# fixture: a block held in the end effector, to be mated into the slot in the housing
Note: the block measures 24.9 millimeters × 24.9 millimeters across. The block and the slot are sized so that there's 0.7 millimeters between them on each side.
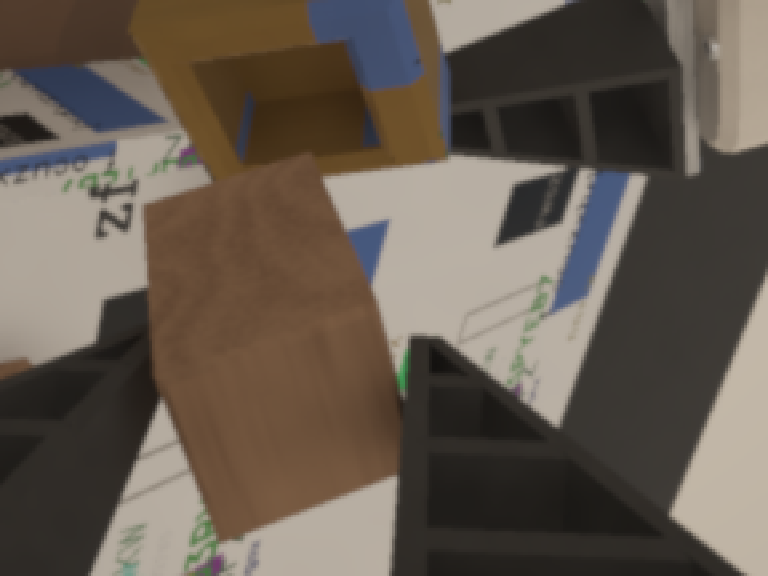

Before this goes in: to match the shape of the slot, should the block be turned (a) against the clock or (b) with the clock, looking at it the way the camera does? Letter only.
a
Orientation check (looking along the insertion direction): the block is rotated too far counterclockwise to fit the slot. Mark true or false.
False
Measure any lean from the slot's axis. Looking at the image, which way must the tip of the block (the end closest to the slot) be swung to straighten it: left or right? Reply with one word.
right
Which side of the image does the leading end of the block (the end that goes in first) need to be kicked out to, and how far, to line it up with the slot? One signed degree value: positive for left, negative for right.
-12°
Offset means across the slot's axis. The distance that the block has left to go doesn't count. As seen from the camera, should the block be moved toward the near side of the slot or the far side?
near
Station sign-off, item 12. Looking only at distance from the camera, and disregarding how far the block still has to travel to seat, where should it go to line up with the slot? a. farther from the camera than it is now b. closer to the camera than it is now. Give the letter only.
b
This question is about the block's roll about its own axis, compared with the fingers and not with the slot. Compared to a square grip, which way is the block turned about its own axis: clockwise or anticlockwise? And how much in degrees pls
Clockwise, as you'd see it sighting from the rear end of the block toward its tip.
Anticlockwise, 14 deg
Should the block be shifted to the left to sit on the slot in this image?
No
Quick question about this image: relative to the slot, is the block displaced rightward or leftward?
It's displaced leftward.
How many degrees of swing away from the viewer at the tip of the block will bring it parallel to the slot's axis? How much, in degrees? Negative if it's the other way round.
-26
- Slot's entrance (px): [288, 115]
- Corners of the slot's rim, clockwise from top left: [186, 71], [343, 48], [382, 157], [240, 175]
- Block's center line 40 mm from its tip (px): [293, 414]
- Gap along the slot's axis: 2.68 cm
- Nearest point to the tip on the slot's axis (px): [268, 243]
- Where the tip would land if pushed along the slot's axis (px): [272, 118]
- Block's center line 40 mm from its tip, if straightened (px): [203, 511]
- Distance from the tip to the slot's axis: 0.29 cm
